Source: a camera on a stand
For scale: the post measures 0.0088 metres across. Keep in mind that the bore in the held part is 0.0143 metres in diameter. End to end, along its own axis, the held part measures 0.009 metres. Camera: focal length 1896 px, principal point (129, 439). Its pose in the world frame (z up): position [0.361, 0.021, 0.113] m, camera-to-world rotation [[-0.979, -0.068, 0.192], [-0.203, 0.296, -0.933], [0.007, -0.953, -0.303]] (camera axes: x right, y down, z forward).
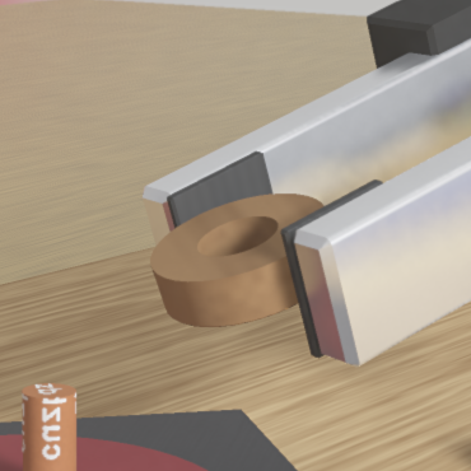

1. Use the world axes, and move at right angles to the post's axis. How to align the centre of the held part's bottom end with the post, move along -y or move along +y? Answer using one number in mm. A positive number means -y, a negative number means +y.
-28
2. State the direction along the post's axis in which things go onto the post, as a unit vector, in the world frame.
[0.00, 0.00, -1.00]
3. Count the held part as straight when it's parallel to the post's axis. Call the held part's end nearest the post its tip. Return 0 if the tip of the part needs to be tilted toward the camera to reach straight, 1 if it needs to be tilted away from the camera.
0
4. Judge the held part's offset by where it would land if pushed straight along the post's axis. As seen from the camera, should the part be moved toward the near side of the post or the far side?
near
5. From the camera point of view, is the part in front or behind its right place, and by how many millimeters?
Behind, 22 mm
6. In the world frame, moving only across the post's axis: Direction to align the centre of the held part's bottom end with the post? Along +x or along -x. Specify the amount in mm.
+x, 29 mm
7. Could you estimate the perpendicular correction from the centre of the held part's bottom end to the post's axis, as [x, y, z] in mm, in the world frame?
[29.0, 27.8, 0.0]
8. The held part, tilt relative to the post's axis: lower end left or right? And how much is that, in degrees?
Right, 18°
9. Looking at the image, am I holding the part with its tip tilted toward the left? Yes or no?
No
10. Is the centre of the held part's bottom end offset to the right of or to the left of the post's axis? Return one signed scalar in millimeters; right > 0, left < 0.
34
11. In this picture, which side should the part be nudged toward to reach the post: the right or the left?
It should be nudged toward the left.
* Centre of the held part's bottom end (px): (251, 281)
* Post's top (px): (49, 390)
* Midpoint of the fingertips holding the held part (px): (239, 276)
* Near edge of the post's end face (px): (47, 398)
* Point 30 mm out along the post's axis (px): (47, 208)
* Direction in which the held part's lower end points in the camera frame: [0.30, 0.83, 0.46]
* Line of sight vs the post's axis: 74°
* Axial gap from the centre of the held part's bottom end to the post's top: 13 mm
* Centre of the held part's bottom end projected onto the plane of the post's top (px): (249, 357)
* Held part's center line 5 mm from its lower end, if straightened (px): (252, 253)
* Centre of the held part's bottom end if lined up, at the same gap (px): (48, 310)
